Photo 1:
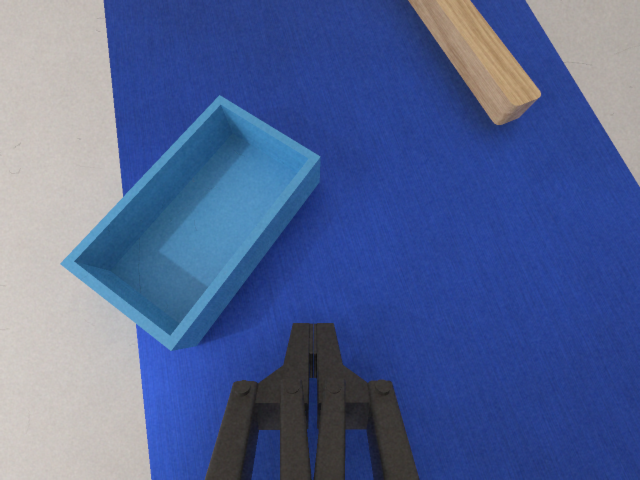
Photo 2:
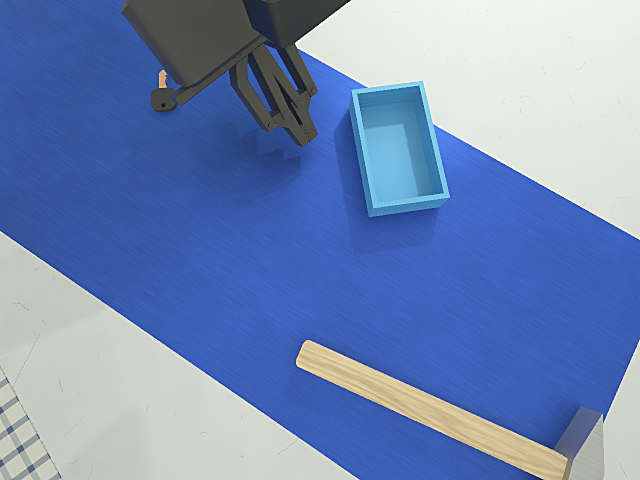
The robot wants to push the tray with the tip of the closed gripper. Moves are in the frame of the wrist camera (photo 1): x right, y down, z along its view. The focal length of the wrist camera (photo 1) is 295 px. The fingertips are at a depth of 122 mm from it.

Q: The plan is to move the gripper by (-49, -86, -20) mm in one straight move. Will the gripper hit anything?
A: No

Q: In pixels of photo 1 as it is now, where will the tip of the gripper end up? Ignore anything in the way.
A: (168, 104)

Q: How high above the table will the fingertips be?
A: 61 mm

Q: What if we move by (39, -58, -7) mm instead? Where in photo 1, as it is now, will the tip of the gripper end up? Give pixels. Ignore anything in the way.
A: (413, 191)

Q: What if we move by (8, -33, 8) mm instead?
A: (330, 253)
